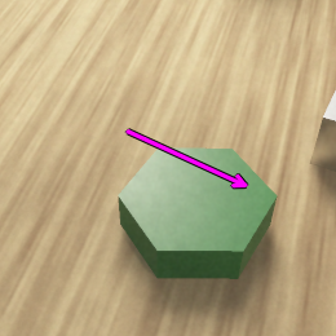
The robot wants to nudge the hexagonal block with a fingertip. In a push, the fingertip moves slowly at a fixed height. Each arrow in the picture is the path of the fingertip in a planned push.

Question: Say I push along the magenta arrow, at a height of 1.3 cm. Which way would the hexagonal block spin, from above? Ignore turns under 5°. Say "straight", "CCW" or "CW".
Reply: CW

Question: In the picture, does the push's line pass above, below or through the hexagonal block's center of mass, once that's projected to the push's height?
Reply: Above it

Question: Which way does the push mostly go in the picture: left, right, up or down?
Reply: right
